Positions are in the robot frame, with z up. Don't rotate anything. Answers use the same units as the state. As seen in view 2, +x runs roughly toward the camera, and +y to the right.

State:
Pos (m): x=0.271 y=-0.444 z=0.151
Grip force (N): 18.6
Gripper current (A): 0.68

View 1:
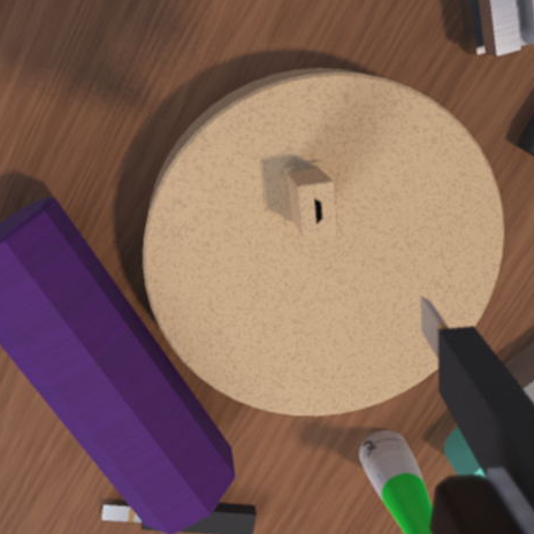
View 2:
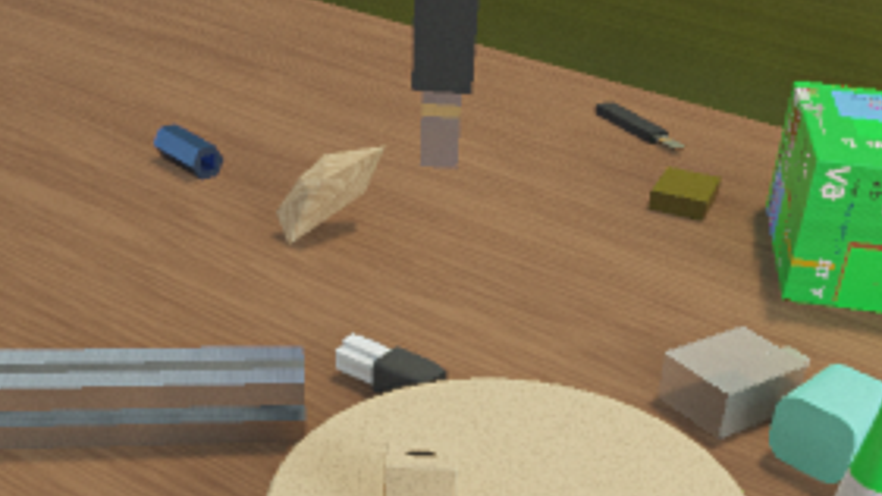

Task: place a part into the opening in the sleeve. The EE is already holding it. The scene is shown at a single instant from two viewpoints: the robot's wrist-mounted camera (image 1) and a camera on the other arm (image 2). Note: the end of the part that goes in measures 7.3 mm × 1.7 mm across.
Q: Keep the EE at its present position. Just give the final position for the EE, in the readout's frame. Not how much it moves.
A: x=0.271 y=-0.444 z=0.151

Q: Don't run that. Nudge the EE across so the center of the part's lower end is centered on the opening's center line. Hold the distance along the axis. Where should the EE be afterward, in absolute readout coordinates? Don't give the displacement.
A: x=0.276 y=-0.445 z=0.151
